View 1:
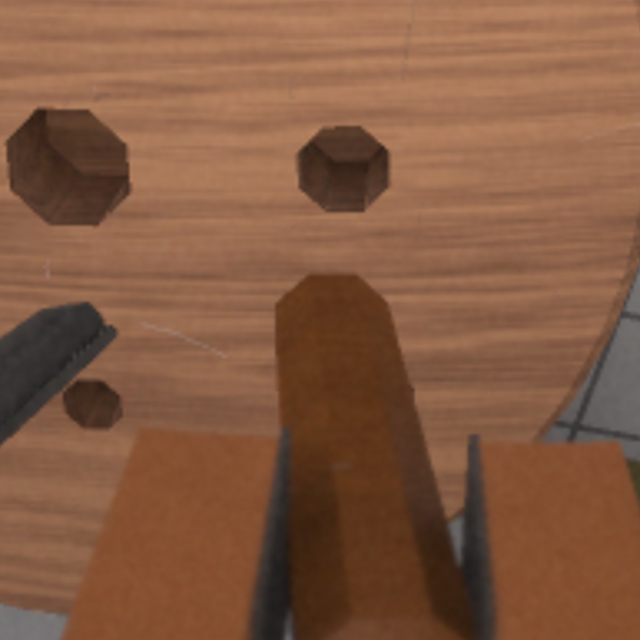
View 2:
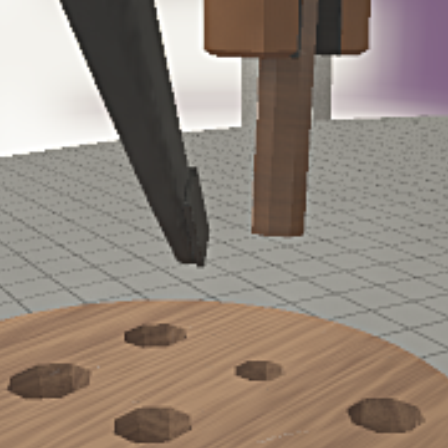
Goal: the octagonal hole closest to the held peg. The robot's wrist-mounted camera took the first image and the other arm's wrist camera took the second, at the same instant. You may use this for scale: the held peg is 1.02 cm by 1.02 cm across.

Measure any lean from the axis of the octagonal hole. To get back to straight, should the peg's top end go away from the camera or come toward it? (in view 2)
Toward
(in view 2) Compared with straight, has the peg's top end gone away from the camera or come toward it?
Away
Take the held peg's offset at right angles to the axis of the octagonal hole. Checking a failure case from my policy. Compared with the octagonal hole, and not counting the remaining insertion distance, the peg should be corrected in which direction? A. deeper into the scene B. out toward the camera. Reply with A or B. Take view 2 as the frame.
A
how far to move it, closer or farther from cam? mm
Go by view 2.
farther, 2.6 mm
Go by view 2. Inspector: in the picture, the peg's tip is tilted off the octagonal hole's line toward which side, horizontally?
Left
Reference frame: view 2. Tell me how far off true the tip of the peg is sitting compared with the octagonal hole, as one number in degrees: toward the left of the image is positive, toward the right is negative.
2°
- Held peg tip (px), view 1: x=331, y=323
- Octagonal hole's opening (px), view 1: x=343, y=169
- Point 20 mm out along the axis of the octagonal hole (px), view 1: x=334, y=236
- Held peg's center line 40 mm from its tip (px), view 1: x=369, y=562
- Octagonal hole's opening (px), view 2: x=259, y=370
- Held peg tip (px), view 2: x=277, y=232
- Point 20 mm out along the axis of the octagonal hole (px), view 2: x=260, y=282
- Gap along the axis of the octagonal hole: 3.13 cm
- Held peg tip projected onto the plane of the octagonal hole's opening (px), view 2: x=275, y=375
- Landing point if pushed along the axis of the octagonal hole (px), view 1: x=345, y=203
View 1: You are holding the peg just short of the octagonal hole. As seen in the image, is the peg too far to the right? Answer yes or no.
Yes
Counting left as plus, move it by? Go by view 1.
0.7 mm
